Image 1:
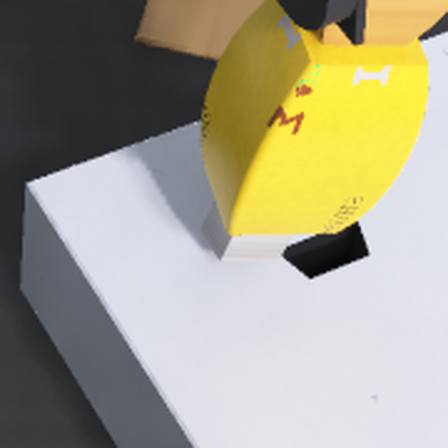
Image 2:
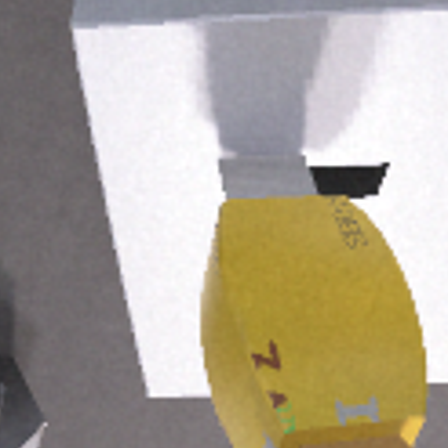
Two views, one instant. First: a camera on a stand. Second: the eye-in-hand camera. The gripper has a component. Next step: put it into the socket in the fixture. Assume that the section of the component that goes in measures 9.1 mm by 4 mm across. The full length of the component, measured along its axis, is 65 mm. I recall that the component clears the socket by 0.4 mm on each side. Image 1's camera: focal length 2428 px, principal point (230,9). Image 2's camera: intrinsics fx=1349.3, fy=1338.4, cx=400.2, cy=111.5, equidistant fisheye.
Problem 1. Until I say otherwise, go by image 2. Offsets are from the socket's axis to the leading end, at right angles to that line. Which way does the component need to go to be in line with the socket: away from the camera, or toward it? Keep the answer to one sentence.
It needs to go away from the camera.
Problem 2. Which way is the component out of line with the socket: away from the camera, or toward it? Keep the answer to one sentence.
It is out of line toward the camera.
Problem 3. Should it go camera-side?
No.
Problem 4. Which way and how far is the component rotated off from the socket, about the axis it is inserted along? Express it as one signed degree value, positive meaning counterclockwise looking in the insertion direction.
-13°
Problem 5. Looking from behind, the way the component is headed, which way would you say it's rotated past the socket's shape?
Clockwise.
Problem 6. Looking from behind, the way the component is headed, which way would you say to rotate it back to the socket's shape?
Counterclockwise.
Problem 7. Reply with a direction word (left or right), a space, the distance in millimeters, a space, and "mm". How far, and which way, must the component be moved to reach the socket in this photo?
right 8.4 mm
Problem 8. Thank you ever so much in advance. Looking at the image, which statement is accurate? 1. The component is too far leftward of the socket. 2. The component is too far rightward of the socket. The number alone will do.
1
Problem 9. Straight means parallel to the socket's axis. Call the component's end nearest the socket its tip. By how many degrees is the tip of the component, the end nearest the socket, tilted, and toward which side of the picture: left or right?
12° to the left
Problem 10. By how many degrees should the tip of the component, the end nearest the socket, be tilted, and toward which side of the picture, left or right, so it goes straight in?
12° to the right
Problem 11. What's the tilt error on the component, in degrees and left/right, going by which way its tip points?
12° left
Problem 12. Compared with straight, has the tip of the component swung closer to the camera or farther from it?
closer
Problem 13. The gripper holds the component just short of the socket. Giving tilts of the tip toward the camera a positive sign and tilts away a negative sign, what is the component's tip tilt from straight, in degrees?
+5°
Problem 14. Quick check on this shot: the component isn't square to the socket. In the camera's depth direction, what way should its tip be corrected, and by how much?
Away from the camera, 5°
